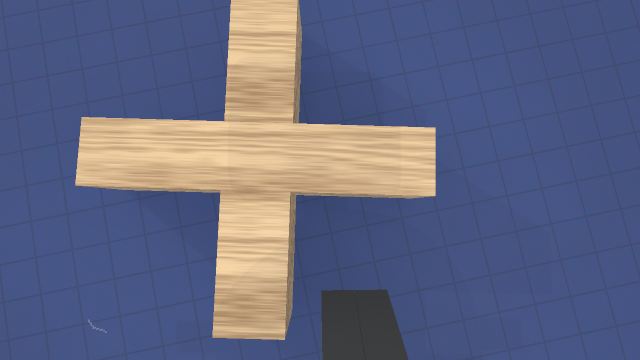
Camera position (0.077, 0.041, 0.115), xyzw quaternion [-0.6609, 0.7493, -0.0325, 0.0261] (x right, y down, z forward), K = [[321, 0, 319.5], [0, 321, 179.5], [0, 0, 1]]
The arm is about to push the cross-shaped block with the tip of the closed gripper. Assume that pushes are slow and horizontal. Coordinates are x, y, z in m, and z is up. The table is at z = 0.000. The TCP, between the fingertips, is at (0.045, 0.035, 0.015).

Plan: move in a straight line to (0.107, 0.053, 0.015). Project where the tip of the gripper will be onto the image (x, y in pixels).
(268, 116)

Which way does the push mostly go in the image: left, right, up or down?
up

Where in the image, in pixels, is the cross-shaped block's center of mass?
(264, 162)

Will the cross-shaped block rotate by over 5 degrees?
Yes.

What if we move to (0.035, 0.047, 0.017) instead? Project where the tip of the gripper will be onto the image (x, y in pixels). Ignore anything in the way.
(317, 350)

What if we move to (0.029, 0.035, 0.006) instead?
(356, 347)

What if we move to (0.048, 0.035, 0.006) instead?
(348, 288)

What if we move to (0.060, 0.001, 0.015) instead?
(452, 243)

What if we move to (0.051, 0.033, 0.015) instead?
(353, 286)
